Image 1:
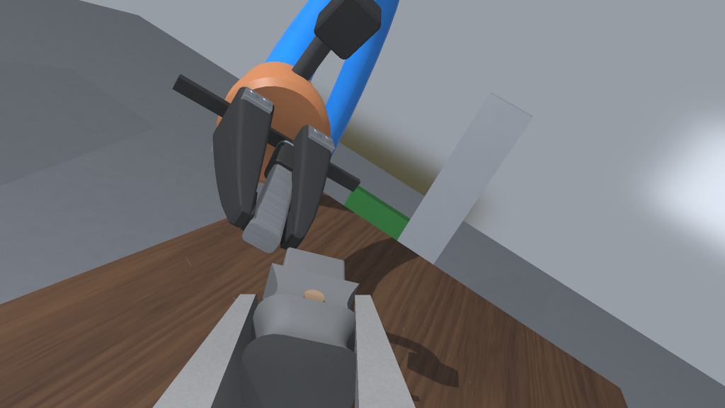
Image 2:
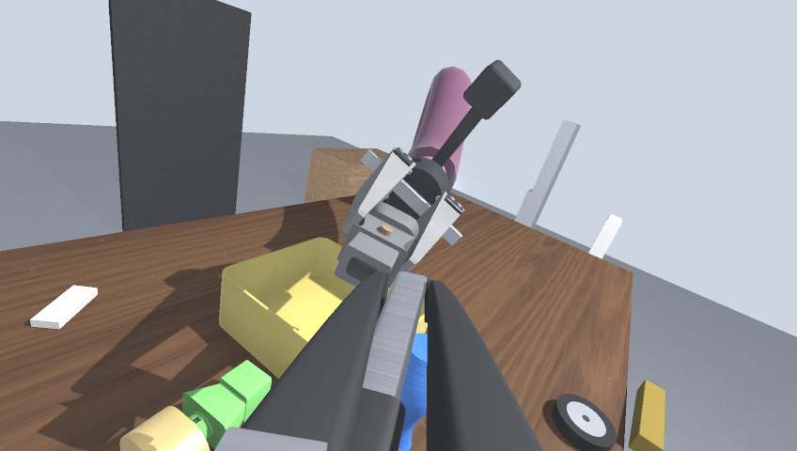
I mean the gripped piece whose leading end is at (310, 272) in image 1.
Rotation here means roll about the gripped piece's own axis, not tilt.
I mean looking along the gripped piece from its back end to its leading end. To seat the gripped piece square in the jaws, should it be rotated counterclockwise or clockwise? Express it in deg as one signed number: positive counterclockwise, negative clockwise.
16
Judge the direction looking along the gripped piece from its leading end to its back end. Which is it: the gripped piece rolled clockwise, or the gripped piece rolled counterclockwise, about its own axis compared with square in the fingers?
Counterclockwise
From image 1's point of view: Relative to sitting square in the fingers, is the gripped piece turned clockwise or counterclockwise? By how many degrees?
Clockwise, 16 degrees
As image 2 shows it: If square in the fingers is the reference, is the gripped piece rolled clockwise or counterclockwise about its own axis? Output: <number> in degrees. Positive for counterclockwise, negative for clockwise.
16
